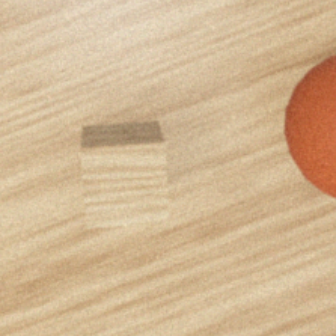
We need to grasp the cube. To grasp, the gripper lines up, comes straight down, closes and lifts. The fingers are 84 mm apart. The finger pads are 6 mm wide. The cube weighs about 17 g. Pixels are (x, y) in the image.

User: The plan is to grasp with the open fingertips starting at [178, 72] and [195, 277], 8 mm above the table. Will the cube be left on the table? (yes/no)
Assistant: yes
